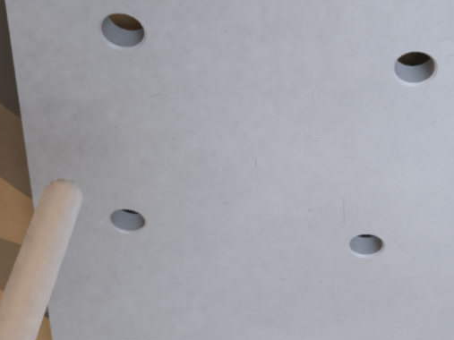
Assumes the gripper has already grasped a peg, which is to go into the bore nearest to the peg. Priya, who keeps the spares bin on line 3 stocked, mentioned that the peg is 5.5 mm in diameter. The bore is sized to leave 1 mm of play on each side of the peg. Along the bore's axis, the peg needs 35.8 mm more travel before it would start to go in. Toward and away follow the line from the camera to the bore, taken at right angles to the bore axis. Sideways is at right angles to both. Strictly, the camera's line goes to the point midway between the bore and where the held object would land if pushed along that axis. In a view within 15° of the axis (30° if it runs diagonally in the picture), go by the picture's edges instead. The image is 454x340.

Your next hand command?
It's lined up and straight, so push it straight in.
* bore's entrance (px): (122, 32)
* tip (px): (67, 183)
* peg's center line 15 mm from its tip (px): (35, 270)
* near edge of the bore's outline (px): (127, 16)
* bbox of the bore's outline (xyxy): [100, 15, 143, 48]
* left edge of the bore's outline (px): (101, 25)
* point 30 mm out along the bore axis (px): (78, 154)
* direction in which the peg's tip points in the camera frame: [0.00, -0.65, 0.76]
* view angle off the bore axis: 40.4°
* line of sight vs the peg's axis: 51.1°
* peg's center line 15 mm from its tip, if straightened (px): (35, 270)
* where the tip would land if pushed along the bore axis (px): (121, 32)
